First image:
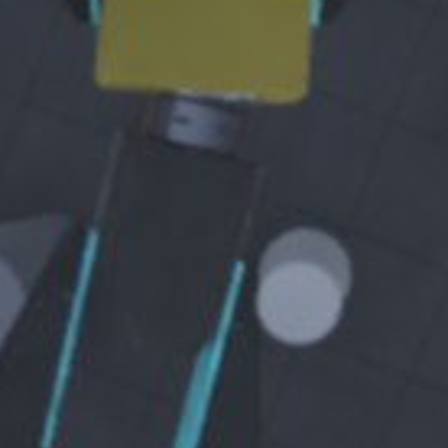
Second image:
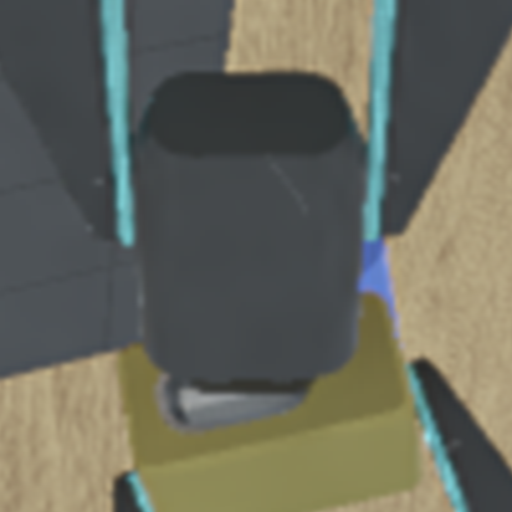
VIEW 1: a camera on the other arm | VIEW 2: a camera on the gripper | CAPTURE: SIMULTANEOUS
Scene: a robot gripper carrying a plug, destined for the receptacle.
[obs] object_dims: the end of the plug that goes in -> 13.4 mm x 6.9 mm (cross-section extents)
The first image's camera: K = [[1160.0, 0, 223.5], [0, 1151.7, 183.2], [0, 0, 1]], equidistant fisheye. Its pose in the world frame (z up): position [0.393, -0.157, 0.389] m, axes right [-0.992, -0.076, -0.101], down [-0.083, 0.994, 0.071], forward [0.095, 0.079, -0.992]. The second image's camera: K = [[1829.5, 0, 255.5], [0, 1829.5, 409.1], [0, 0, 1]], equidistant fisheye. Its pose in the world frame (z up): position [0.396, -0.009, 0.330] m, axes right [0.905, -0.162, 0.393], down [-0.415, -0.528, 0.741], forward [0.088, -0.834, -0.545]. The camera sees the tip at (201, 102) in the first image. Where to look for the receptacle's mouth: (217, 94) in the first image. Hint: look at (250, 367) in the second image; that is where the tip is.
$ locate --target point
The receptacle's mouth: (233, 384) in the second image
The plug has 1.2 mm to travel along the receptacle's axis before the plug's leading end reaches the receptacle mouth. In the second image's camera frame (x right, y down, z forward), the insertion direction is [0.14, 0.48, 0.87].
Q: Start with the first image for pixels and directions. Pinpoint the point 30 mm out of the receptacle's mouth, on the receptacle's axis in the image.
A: (199, 309)
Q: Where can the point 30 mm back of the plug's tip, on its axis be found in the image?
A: (150, 308)
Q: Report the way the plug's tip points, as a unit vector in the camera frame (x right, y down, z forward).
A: [0.24, -0.97, -0.09]
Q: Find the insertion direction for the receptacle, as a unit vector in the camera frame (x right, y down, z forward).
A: [0.08, -1.00, -0.01]
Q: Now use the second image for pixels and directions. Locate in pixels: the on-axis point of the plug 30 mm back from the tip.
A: (248, 153)
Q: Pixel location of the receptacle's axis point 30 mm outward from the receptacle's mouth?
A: (181, 210)
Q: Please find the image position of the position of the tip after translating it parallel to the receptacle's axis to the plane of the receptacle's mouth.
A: (252, 374)
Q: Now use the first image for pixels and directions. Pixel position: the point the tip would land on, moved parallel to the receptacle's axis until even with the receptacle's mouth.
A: (202, 93)
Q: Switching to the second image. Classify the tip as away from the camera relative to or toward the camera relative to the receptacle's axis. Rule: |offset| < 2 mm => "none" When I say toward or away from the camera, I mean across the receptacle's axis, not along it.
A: none
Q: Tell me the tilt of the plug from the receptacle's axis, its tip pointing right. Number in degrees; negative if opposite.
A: -9
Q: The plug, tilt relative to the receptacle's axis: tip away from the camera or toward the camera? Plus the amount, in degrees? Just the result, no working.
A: toward, 5°
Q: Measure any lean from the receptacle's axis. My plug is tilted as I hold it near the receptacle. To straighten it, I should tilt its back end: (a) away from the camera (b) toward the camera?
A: b
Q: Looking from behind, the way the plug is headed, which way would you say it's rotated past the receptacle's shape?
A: Clockwise.
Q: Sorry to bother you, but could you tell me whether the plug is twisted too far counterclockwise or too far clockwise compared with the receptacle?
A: Clockwise
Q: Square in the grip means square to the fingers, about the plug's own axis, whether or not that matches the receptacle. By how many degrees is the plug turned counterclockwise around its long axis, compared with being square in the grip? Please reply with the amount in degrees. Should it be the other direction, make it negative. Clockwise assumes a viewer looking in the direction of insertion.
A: 0
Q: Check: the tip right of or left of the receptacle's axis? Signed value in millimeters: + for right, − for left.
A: 2.0
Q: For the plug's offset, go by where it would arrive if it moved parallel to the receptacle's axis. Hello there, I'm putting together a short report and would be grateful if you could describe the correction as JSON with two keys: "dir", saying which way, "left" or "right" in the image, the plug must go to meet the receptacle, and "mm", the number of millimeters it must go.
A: {"dir": "left", "mm": 2.0}
